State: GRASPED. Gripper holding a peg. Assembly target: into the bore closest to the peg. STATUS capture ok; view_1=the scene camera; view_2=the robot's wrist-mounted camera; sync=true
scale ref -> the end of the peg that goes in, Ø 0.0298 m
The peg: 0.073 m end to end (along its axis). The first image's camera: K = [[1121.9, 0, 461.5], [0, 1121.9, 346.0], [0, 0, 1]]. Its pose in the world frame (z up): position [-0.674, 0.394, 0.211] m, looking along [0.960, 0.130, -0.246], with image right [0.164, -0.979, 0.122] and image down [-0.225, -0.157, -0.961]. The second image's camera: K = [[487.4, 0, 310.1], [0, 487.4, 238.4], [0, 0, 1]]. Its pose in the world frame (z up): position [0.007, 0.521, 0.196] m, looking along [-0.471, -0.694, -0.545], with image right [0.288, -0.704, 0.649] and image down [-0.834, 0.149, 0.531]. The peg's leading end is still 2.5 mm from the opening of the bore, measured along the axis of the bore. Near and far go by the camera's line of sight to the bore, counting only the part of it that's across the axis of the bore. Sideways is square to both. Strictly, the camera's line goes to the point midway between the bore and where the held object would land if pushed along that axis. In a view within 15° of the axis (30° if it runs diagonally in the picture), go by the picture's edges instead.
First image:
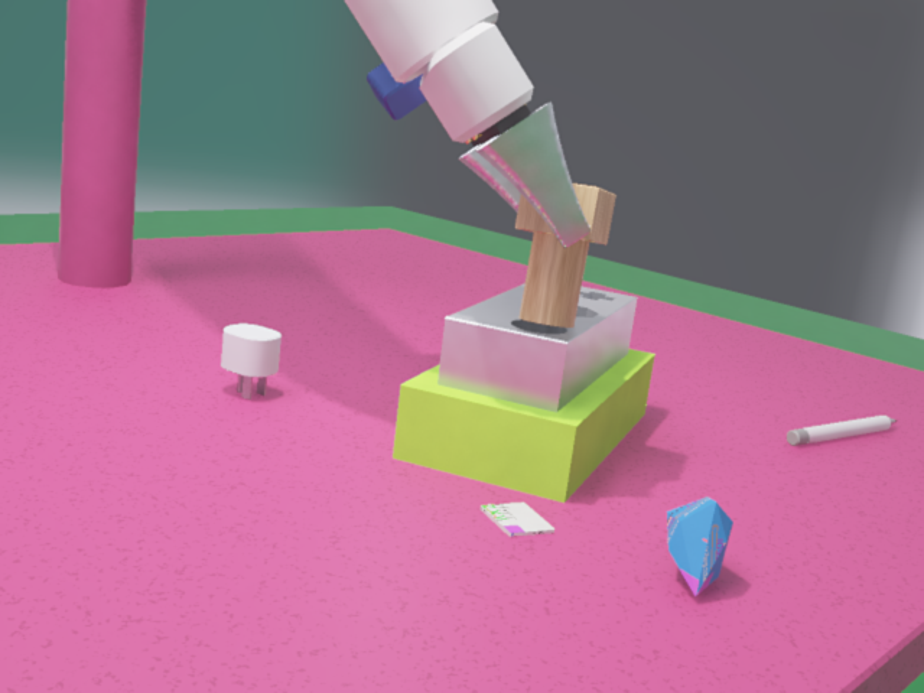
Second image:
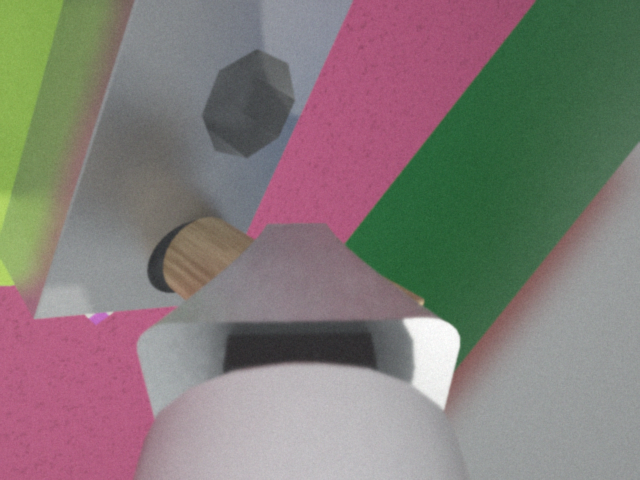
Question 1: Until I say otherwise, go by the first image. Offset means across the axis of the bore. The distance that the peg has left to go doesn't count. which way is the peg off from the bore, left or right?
right
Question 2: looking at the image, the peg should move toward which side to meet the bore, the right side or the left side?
the left side
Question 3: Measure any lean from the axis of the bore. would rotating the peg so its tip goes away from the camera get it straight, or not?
yes
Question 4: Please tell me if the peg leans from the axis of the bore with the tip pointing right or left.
left
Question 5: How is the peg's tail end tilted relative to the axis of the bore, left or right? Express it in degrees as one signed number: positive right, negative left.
2
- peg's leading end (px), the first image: [546, 322]
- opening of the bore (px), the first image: [538, 326]
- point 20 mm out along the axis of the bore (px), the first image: [544, 290]
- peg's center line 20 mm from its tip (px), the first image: [553, 285]
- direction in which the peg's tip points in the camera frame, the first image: [-0.17, 0.98, 0.10]
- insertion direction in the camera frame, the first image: [-0.12, 0.96, 0.25]
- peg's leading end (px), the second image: [201, 256]
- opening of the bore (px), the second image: [188, 257]
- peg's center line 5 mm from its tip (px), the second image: [209, 262]
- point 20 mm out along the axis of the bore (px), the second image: [219, 291]
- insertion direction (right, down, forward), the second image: [-0.65, -0.53, 0.54]
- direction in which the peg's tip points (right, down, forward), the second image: [-0.70, -0.39, 0.59]
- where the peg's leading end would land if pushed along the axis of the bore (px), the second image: [197, 252]
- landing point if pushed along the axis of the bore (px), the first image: [545, 327]
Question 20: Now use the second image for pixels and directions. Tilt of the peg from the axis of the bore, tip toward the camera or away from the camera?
away
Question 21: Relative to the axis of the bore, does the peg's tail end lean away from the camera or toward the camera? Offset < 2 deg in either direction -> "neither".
toward
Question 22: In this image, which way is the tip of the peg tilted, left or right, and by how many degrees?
Left, 7 degrees
